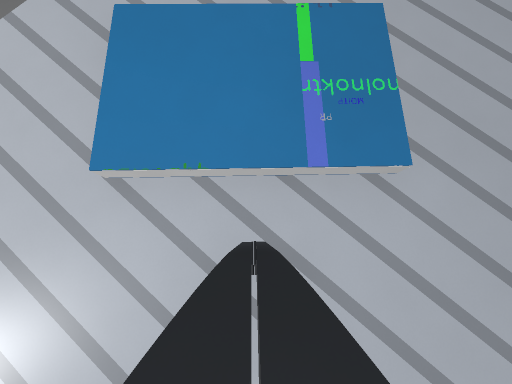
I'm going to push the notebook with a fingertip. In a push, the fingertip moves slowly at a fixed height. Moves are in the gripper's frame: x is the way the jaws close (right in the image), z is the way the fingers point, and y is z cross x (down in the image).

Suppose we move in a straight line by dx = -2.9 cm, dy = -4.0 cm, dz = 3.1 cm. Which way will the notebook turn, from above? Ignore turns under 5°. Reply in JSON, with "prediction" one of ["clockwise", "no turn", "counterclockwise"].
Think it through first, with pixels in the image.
The push goes from (253, 245) to (193, 141).
In the image, it goes mostly up.
The center of mass is at (251, 86).
The push's line passes left of the center of mass.
Pushing up, left of the center of mass, turns it clockwise.
Answer: {"prediction": "clockwise"}
